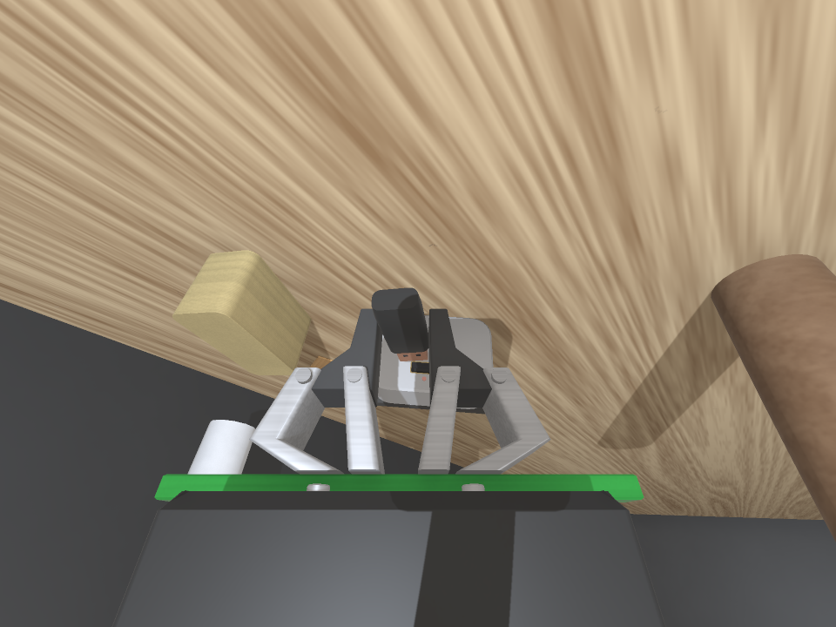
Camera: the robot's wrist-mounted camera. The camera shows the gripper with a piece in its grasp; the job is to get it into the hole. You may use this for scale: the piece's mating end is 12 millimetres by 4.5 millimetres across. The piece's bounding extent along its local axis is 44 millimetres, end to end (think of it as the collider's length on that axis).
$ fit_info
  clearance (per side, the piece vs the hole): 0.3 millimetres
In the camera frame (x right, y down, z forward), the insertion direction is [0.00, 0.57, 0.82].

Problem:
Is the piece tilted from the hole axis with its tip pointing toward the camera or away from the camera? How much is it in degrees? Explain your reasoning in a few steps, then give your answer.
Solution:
Tip at x=413, y=356
30 mm back along its center line: x=401, y=320
If it were straight, that would be at x=413, y=317
The difference has a component of 3.1 px toward the camera
At about 2.38 px/mm, that's 3.1 / 2.38 = 1.3 mm
Its back end leans asin(1.3 / 30) = 2° that way, so its tip points away from the camera
Final answer: Away, 2°
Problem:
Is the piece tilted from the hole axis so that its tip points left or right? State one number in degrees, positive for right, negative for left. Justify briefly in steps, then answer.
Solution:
Tip at x=413, y=356
30 mm back along its center line: x=401, y=320
If it were straight, that would be at x=413, y=317
The difference has a component of 11.0 px left
At about 2.85 px/mm, that's 11.0 / 2.85 = 3.9 mm
Its back end leans asin(3.9 / 30) = 7° that way, so its tip points right
Final answer: +7
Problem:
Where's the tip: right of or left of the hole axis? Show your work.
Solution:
Tip at x=413, y=356, hole at x=425, y=367
Gap along the axis ≈ 13.5 mm
Pushed straight in, it lands at x=414, y=369
Its miss has a component of 10.8 px left
Scale that way ≈ 2.16 px/mm
Offset = 10.8 / 2.16 = 5.0 mm
Final answer: Left
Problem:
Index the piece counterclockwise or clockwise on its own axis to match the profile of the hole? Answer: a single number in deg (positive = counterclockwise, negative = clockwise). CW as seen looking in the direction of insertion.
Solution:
-5
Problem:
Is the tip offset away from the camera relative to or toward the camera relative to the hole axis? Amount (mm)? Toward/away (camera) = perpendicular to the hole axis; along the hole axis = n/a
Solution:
Toward, 0.9 mm
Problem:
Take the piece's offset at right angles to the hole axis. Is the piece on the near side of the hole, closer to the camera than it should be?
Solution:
Yes
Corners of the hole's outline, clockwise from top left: x=411, y=361, x=438, y=363, x=438, y=374, x=410, y=372
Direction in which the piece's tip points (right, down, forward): [0.13, 0.53, 0.84]
